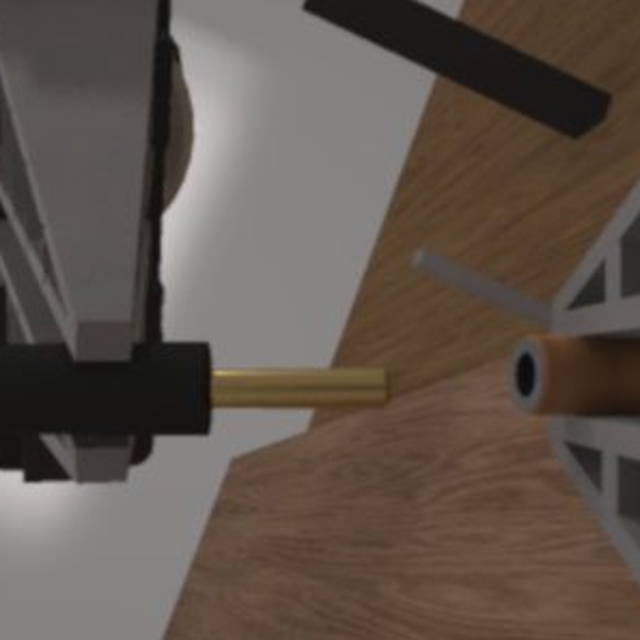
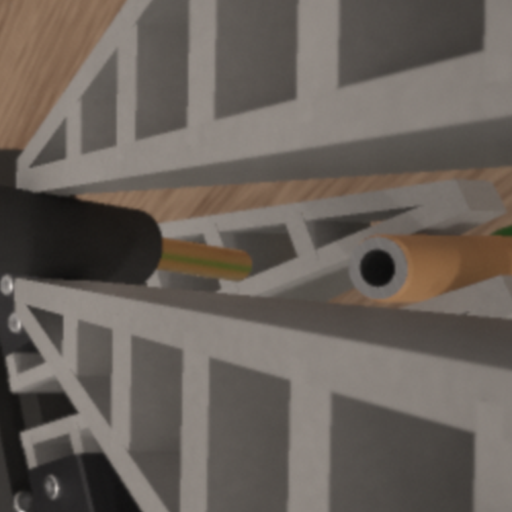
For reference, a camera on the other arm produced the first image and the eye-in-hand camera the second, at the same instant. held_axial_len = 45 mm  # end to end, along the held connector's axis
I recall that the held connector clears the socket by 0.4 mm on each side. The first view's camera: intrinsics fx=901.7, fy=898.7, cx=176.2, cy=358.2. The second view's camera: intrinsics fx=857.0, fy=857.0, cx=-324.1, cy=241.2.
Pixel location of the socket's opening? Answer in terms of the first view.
[525, 374]
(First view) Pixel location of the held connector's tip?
[390, 388]
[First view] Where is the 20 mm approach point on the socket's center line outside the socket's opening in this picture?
[334, 370]
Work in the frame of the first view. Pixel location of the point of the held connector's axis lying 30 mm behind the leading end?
[92, 388]
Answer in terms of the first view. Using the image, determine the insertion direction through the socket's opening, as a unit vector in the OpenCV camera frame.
[1.00, 0.02, 0.06]
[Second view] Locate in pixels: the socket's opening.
[377, 268]
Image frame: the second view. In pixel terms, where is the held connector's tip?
[240, 266]
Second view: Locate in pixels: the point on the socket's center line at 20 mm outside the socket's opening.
[229, 266]
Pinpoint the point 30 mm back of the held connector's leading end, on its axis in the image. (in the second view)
[46, 236]
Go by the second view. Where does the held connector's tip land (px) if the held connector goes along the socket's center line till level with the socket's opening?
[349, 267]
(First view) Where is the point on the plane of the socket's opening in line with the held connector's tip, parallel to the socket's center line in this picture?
[541, 391]
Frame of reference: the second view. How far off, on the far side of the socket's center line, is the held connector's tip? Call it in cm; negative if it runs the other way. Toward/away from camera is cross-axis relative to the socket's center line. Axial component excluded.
0.39
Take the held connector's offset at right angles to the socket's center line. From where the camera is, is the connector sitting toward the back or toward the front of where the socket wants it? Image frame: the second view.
back
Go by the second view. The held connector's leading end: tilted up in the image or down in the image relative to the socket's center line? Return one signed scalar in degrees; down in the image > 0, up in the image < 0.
6
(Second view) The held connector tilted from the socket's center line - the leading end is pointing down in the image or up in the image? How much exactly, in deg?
Down, 6°
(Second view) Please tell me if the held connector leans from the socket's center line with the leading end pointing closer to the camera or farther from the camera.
Farther
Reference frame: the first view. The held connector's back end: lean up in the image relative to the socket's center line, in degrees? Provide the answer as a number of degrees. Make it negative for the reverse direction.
-1
